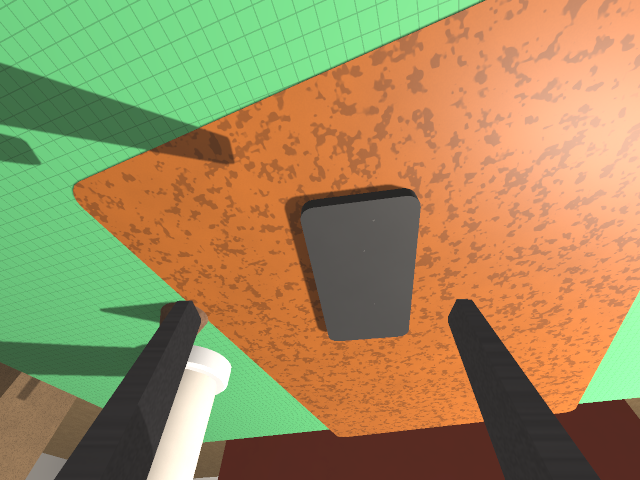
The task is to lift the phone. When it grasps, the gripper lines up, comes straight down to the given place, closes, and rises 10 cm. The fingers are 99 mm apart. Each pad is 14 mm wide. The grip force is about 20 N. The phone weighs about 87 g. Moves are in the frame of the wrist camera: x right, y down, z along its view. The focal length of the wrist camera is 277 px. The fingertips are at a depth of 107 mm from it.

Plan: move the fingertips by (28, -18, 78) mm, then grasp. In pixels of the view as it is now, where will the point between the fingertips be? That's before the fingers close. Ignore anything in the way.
(364, 253)

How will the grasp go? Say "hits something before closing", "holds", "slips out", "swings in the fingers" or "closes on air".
closes on air
